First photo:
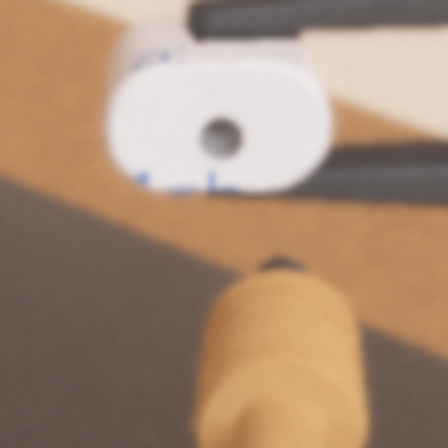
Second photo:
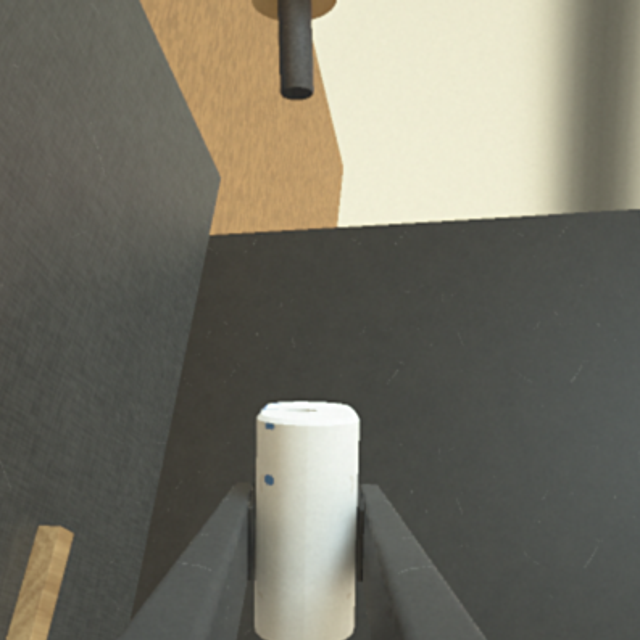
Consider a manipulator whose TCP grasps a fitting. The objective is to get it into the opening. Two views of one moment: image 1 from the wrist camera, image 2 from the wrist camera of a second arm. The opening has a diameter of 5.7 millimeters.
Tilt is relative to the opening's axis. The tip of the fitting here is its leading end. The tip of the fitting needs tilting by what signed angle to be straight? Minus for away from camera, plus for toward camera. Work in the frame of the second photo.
-4°

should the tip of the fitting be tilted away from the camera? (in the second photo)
yes

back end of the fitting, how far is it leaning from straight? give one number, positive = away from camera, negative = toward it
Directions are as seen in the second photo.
+4°

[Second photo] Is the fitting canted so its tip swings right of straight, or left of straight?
Right

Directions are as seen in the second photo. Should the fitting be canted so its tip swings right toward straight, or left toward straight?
Left

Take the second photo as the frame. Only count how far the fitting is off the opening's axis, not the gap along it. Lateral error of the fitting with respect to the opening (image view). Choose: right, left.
Left

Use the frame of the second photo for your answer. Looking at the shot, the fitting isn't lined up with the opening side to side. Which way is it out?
Left

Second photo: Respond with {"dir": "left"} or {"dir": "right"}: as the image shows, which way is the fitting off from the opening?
{"dir": "left"}

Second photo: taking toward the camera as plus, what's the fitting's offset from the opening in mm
+3.5 mm
